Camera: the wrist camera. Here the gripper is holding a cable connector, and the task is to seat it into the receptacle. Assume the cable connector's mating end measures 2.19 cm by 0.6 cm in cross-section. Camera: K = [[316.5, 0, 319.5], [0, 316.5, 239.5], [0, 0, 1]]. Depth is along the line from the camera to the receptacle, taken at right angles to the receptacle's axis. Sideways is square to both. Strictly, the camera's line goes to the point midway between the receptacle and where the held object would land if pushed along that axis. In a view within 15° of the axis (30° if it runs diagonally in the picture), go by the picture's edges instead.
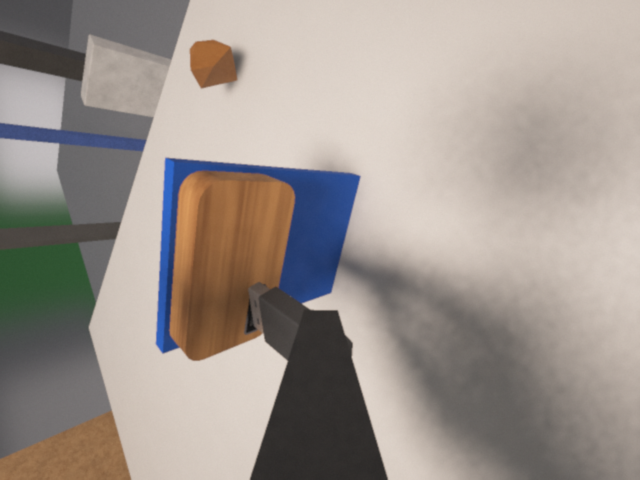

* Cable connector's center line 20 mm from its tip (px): (288, 328)
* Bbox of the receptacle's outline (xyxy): [245, 285, 265, 333]
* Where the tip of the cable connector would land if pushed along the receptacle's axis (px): (252, 301)
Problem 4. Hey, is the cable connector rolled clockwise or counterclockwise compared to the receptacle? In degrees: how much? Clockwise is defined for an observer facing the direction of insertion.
Counterclockwise, 17°
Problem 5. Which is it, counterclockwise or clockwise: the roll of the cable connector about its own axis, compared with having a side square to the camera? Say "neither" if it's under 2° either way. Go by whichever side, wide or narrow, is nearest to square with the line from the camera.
Clockwise
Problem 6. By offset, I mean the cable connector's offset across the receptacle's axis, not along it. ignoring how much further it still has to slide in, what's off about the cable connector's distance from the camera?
it's too close
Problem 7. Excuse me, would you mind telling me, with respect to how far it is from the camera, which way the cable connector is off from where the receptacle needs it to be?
Too near the camera
